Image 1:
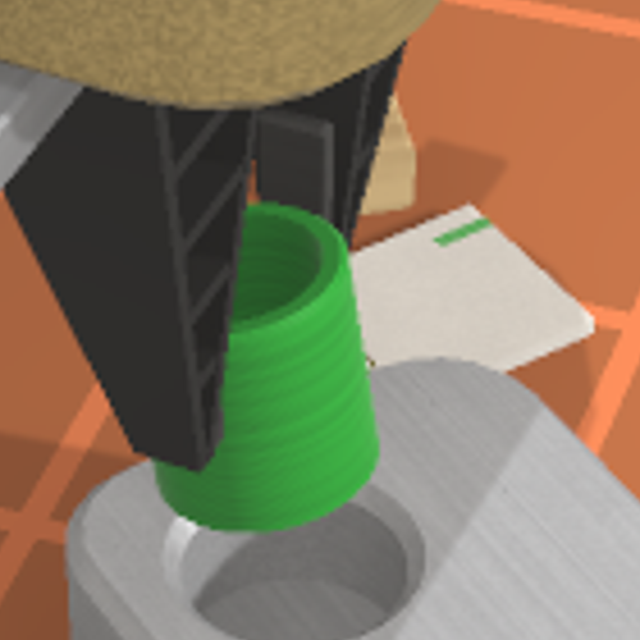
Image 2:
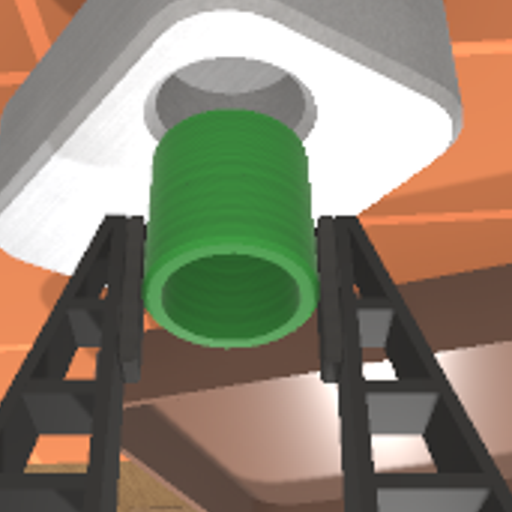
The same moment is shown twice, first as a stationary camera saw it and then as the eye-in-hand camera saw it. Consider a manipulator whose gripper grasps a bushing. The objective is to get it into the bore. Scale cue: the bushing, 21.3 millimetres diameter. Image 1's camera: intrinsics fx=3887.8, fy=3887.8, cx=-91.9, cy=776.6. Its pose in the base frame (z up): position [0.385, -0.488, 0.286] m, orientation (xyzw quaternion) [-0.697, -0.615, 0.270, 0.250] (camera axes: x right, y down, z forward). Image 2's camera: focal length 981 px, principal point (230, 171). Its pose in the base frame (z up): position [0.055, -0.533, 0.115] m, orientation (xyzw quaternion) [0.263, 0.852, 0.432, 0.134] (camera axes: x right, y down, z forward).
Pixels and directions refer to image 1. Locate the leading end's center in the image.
(267, 460)
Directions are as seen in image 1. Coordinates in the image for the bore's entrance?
(293, 556)
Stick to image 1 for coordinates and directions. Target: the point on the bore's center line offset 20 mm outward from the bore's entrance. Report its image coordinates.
(294, 400)
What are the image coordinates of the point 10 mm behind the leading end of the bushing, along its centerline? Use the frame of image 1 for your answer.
(251, 376)
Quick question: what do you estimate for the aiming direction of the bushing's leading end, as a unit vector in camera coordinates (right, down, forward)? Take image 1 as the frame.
[0.21, 0.72, 0.66]
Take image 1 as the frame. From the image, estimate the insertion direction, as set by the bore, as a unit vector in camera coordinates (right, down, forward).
[0.07, 0.68, 0.73]
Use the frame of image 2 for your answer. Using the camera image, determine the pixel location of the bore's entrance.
(230, 116)
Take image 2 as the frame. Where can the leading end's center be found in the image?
(230, 167)
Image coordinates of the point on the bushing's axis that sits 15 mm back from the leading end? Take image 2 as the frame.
(230, 251)
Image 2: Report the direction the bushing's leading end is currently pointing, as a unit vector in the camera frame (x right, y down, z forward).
[0.00, -0.70, 0.71]
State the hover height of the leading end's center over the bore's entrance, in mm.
11.4
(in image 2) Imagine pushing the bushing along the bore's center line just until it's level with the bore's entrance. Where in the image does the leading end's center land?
(230, 103)
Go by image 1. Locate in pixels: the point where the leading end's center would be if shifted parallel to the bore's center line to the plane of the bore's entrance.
(267, 547)
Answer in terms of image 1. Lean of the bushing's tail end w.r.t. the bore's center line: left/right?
left
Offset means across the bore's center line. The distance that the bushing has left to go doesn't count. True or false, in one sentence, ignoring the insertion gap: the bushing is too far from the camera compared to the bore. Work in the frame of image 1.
True, it is too far from the camera.
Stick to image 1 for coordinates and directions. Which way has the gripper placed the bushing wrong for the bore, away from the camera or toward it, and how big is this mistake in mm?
Away from the camera, 1.2 mm.
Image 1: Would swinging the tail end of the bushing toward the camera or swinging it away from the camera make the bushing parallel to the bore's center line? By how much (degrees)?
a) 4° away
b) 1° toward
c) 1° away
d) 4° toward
d
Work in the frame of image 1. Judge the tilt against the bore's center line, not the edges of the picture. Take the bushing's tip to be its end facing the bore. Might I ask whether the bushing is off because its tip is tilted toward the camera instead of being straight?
Yes
